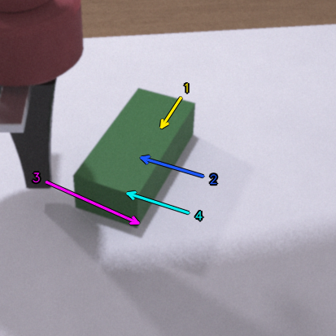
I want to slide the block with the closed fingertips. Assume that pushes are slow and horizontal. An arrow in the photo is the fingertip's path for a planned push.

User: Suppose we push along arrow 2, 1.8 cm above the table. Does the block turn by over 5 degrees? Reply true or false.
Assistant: true
